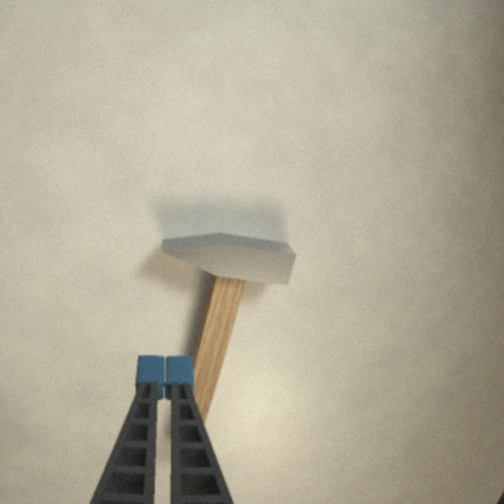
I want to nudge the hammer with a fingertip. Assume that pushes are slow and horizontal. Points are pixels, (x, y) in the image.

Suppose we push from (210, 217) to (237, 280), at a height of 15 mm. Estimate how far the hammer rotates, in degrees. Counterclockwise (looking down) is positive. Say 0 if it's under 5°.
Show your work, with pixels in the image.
In the image, it goes mostly down.
The center of mass is at (234, 274).
The push's line passes through the center of mass.
Pushing down, through the center of mass, slides it with almost no turn.
Answer: 0
